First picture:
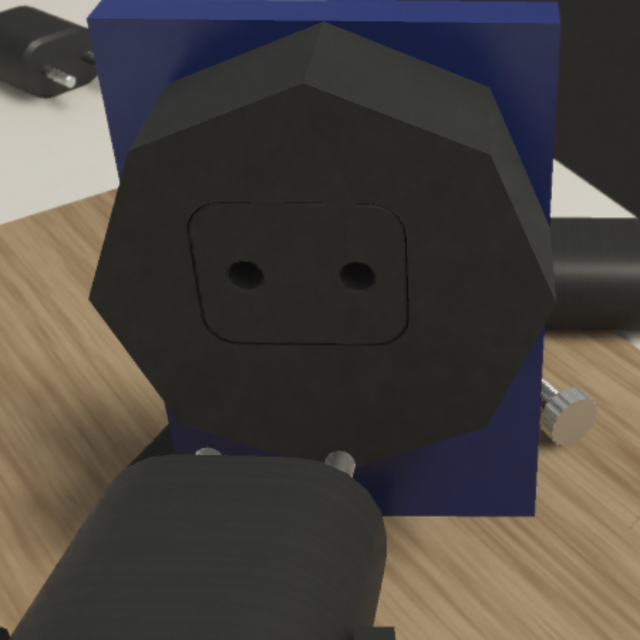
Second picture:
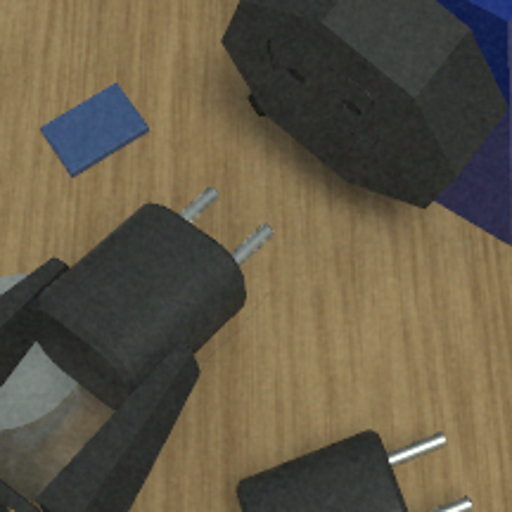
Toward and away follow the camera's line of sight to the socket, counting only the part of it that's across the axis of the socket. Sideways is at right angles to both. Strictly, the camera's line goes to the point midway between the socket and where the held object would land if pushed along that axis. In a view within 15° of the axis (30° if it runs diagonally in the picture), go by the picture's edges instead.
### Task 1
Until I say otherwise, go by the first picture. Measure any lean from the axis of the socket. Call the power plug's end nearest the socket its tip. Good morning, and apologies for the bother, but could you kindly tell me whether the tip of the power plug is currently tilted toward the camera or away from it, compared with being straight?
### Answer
Away
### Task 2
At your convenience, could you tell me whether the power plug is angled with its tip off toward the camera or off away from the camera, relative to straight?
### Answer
Away
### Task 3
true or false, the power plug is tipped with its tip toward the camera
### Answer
false
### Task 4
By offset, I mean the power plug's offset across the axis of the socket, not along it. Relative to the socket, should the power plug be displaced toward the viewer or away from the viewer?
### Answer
Toward the viewer
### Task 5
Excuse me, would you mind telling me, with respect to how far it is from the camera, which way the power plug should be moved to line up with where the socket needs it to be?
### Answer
Nearer the camera
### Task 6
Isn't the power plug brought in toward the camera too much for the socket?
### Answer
No
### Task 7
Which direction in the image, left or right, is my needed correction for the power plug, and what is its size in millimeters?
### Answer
Left, 3 mm
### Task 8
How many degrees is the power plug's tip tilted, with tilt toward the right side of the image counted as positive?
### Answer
5.4°
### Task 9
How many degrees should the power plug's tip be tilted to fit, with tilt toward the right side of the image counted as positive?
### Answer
-5.4°
